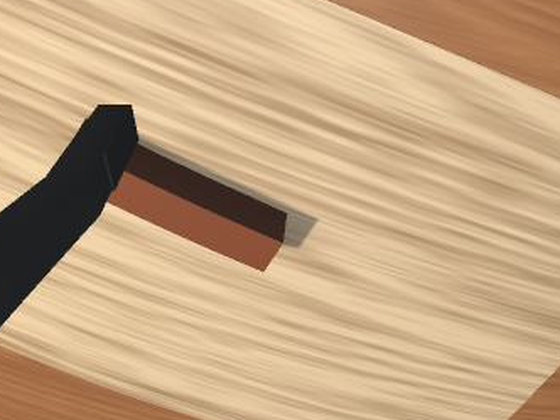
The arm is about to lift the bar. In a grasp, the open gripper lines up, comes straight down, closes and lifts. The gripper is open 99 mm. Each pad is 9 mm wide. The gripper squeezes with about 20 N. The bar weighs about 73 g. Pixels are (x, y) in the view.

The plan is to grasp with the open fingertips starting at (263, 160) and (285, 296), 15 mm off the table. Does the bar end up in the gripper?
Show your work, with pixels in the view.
Way in: clear.
The fingers overlap it by 11 mm from their tips.
They meet a corner or a slope.
That's too steep for friction to hold.
Answer: No
